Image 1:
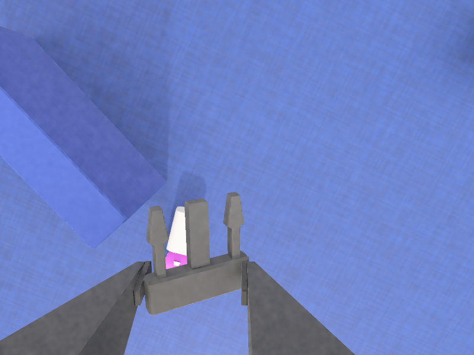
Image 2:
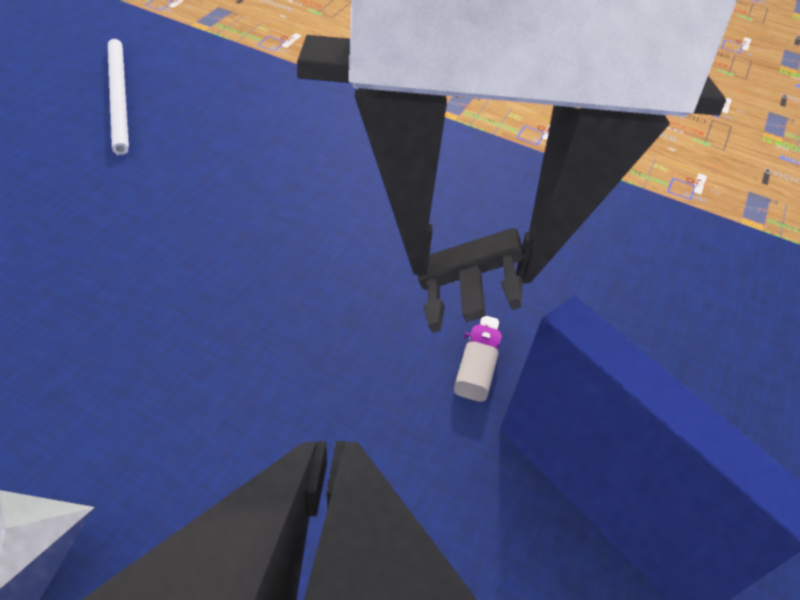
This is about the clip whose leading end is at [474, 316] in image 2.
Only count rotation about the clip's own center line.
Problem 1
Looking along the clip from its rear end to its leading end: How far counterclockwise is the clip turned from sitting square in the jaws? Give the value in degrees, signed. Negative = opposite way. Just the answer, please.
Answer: -28
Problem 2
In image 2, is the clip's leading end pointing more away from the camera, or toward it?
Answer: toward
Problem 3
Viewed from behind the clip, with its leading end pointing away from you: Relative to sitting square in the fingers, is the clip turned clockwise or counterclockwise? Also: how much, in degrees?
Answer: clockwise, 28°
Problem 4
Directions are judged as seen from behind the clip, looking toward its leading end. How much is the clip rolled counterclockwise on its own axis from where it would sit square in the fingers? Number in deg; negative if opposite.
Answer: -28
